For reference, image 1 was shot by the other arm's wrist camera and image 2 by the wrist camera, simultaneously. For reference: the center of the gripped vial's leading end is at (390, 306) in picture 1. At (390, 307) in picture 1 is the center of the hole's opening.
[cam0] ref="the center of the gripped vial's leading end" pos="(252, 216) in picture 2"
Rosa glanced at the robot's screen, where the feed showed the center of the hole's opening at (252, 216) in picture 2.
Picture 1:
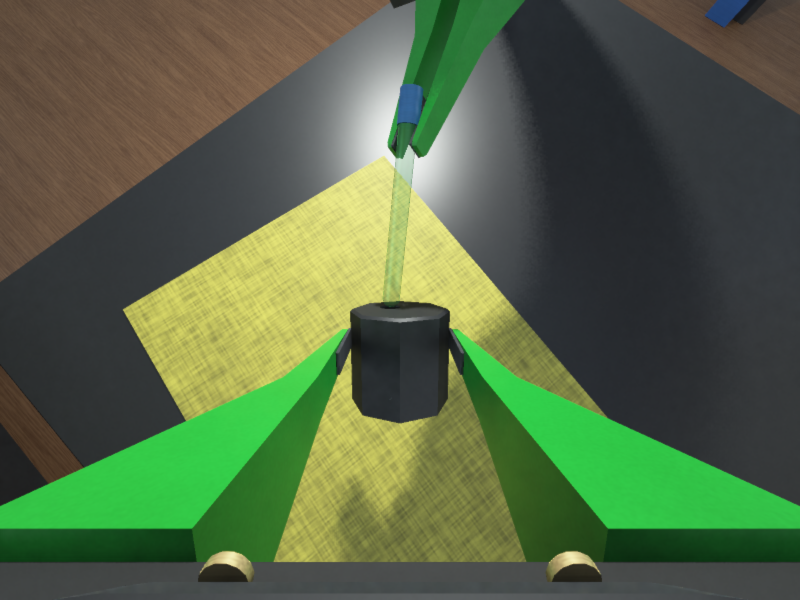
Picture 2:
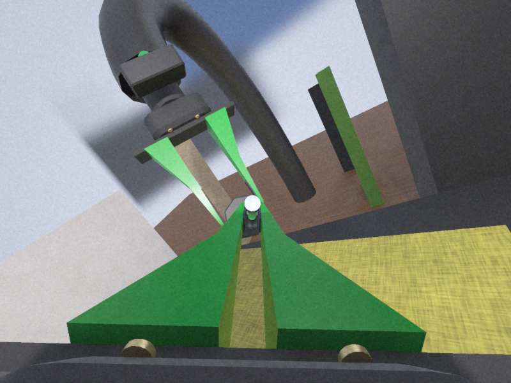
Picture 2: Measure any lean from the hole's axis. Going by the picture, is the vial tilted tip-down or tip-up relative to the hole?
tip-up

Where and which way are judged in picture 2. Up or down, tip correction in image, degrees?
Down 1.9°

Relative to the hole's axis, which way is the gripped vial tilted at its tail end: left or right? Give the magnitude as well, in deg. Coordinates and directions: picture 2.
Left, 5.7°

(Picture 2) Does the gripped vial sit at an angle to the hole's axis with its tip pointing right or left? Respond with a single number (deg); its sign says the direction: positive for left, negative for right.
-5.7
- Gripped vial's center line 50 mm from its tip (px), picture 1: (401, 197)
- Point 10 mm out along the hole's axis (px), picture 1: (390, 286)
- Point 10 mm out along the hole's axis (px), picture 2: (253, 215)
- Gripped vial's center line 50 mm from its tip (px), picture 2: (252, 211)
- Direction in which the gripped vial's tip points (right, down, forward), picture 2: [-0.02, 0.20, 0.98]
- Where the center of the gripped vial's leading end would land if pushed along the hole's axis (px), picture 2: (252, 216)
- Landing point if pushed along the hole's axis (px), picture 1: (390, 307)

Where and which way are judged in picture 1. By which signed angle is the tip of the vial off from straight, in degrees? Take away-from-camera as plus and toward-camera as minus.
+1.9°

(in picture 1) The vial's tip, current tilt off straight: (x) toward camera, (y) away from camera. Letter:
y
